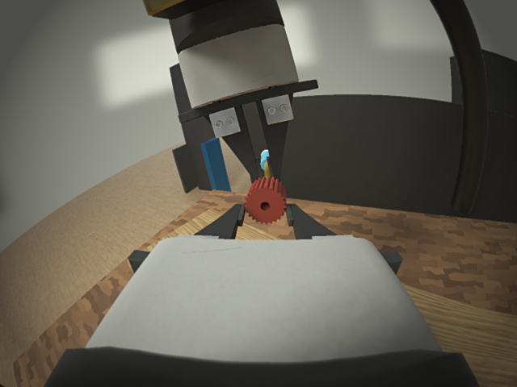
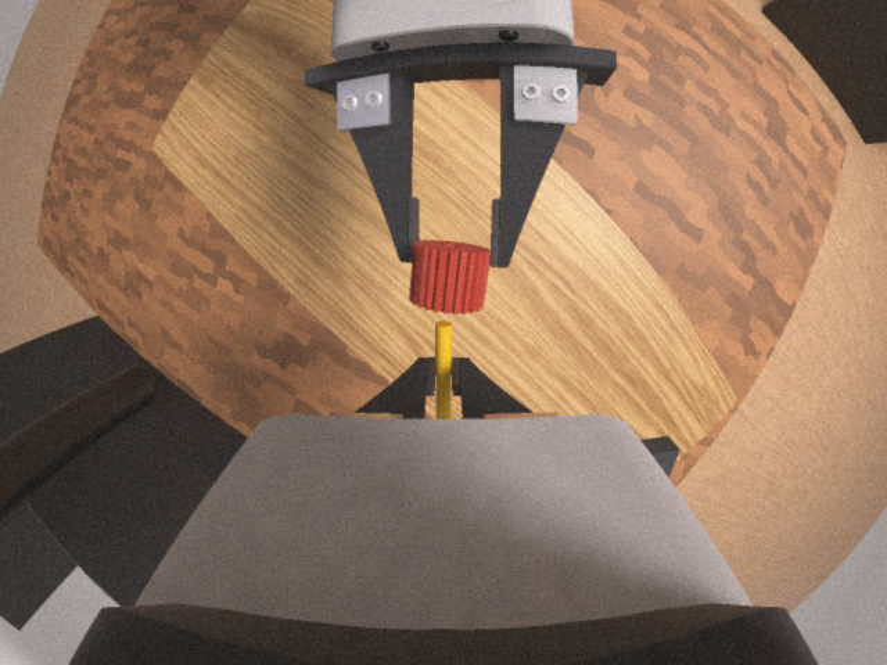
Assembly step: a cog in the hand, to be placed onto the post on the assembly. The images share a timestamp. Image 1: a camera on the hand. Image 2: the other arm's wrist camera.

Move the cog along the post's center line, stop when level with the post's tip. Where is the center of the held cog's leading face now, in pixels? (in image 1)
(267, 190)
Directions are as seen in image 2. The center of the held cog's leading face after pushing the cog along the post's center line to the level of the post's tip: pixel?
(446, 320)
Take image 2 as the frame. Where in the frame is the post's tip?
(443, 323)
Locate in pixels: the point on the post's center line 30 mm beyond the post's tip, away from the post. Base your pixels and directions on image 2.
(443, 227)
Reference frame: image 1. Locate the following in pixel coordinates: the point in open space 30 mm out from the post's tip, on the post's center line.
(268, 204)
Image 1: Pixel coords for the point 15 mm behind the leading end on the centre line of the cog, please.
(265, 204)
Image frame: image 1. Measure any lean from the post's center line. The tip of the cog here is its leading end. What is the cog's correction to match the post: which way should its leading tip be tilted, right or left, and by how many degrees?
Left, 6 degrees
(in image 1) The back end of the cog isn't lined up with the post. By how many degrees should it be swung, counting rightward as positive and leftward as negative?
+6°
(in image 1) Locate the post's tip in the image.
(268, 186)
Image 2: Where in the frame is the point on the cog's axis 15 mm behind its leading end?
(451, 254)
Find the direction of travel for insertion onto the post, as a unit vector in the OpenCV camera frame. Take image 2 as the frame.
[0.00, 0.92, 0.40]
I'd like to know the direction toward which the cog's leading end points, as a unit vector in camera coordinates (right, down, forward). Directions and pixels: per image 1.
[0.13, -0.39, 0.91]
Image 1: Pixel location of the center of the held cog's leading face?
(267, 193)
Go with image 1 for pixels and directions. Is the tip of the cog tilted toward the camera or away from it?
toward
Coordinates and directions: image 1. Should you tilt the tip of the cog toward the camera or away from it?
away
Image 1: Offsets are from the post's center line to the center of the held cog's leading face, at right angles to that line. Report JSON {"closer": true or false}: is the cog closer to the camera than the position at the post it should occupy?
{"closer": false}
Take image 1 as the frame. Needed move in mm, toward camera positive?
3 mm
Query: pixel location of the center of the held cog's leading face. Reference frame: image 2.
(446, 301)
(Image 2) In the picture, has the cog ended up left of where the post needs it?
No
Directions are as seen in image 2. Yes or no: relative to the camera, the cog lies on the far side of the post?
Yes
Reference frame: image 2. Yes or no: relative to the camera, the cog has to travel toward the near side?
Yes
